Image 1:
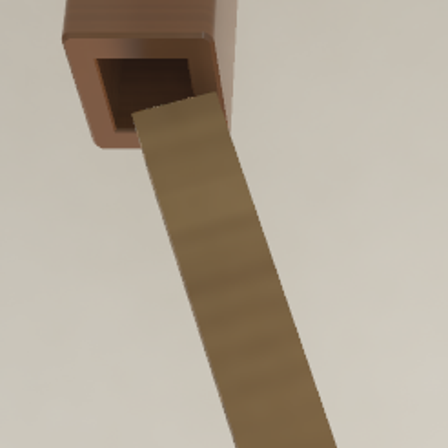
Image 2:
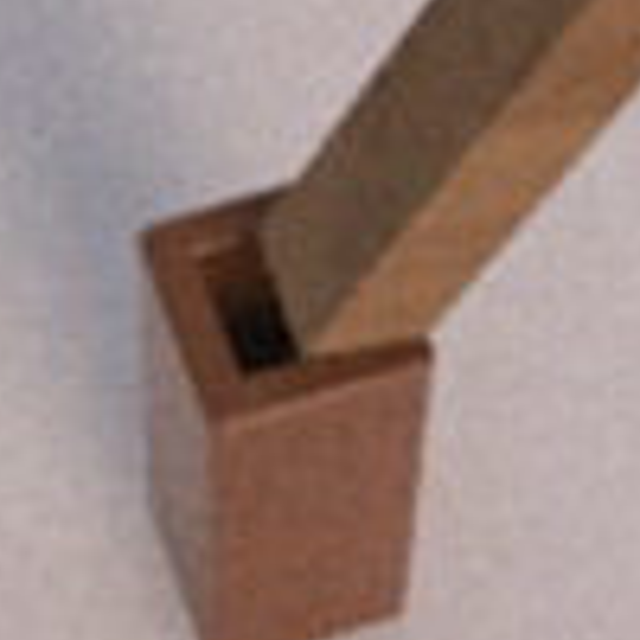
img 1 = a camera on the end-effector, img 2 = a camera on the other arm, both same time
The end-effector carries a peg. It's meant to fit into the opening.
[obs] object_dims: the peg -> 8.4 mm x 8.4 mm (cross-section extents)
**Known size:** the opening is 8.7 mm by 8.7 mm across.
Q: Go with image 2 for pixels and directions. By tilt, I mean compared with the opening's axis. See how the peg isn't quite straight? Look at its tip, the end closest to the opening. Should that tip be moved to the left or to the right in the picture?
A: Right
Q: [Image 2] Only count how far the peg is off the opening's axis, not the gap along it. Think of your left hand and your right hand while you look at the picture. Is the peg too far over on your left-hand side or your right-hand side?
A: It's too far over on the right-hand side.
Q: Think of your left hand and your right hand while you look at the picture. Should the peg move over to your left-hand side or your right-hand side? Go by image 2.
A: It should move over to the left-hand side.
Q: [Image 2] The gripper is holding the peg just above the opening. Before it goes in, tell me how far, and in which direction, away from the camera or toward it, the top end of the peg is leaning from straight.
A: 2 degrees, away from the camera
